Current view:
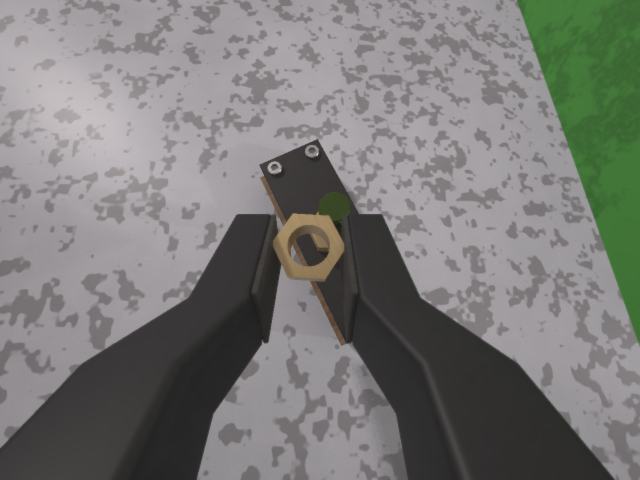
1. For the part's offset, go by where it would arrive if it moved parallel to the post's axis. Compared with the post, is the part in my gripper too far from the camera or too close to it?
It's too close to the camera.

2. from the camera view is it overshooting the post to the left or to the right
to the left

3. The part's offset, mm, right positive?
-6.7 mm
